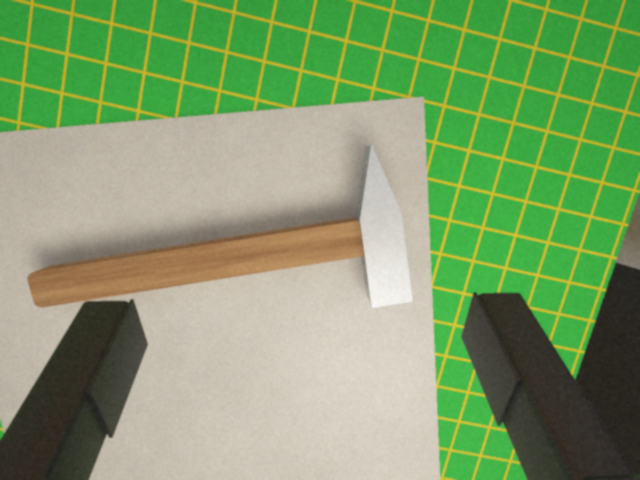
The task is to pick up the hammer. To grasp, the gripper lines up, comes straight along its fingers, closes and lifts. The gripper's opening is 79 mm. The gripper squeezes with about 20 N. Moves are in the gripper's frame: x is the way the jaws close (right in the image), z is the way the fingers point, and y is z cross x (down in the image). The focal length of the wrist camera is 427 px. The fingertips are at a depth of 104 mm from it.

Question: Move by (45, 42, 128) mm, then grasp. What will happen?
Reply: It's held firmly, and lifts cleanly.

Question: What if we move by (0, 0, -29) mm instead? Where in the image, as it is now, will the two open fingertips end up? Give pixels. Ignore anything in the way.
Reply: (93, 437) and (515, 423)

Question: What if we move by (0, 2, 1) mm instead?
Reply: (142, 325) and (463, 318)

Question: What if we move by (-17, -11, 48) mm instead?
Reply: (126, 188) and (375, 185)
